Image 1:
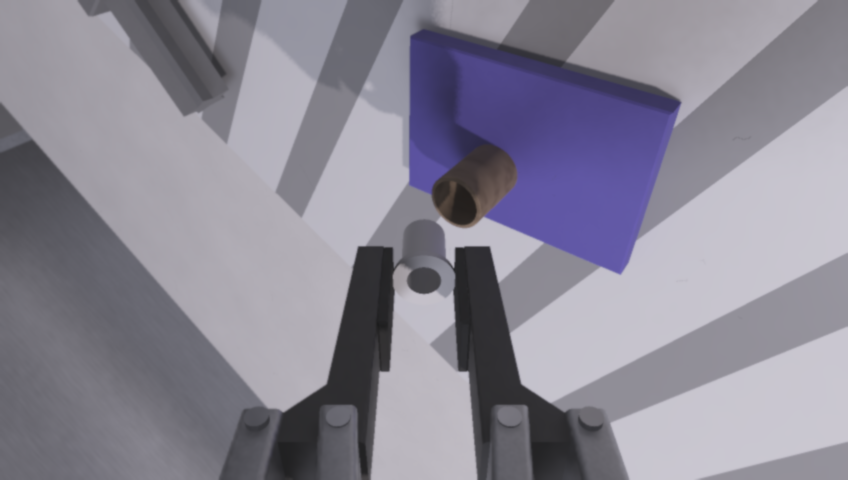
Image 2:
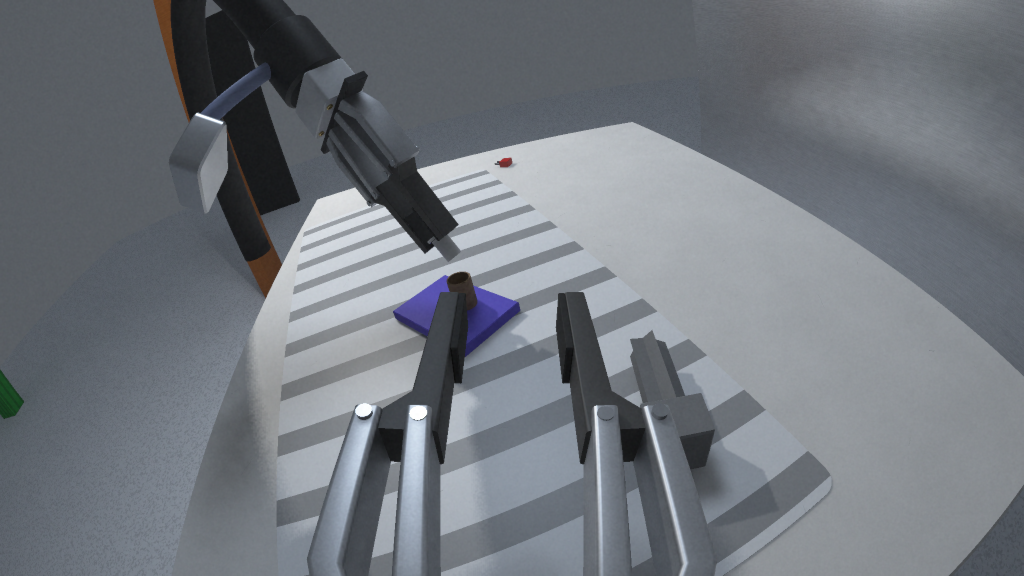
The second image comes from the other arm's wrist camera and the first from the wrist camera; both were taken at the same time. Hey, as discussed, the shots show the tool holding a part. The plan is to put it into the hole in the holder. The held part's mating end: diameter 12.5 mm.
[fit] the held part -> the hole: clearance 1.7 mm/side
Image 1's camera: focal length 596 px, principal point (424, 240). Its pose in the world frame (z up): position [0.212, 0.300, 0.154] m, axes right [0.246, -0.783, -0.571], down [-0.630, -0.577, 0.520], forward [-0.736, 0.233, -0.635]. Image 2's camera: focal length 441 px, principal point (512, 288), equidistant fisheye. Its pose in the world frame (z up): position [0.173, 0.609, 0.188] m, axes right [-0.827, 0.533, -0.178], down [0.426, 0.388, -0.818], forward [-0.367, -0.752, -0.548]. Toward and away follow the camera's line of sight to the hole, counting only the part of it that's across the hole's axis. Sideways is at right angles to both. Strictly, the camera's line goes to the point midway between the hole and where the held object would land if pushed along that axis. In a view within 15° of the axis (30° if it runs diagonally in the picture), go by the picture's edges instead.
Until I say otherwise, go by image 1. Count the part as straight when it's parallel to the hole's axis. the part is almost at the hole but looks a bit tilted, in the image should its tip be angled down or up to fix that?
its tip should be angled down.
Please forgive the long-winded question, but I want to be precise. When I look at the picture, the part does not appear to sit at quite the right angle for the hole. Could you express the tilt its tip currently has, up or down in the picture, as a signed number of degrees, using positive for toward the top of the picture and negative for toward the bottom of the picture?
+24.8°
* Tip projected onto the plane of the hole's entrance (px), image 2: (460, 276)
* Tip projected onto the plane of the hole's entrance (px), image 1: (454, 209)
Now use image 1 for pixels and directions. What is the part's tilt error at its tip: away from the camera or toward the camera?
The tip is off by 25.7° away from the camera.
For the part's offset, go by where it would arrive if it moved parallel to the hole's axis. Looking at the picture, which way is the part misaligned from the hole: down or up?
Down
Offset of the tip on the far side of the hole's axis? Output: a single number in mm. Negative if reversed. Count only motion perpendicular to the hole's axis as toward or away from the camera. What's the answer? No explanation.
2
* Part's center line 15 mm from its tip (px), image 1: (424, 267)
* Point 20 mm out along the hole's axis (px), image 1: (417, 236)
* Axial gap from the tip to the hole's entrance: 17 mm
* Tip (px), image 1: (424, 236)
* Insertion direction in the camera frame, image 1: [0.57, -0.52, 0.64]
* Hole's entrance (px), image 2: (458, 277)
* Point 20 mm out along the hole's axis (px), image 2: (451, 254)
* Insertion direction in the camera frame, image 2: [0.18, 0.82, 0.55]
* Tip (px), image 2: (454, 256)
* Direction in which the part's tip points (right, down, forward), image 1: [0.00, -0.57, 0.82]
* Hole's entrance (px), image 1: (455, 203)
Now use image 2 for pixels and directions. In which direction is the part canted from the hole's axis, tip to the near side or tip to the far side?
Near side
